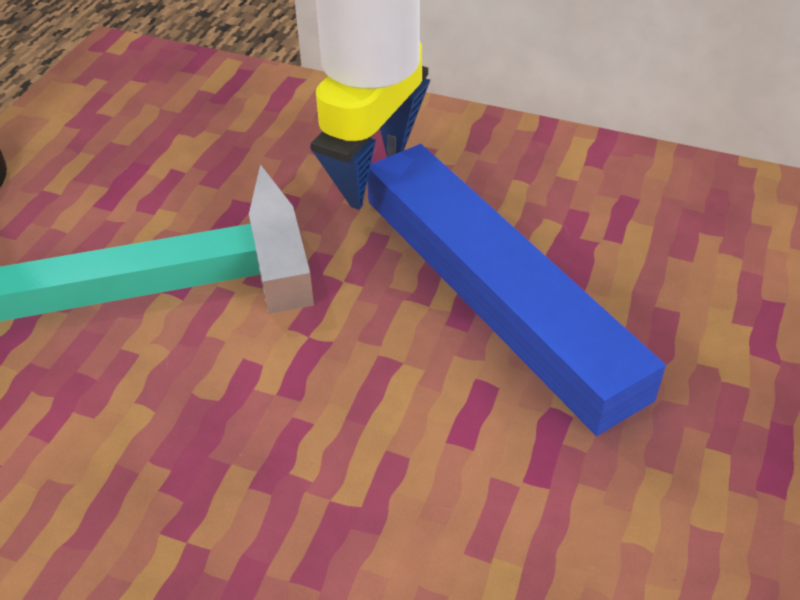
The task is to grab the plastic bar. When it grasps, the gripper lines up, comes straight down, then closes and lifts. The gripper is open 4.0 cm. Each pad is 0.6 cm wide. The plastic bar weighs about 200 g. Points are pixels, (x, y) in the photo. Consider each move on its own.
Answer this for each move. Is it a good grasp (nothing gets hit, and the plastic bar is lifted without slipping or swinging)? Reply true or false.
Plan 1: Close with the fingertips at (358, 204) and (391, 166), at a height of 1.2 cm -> false
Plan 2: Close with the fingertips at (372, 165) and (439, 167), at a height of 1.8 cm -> false
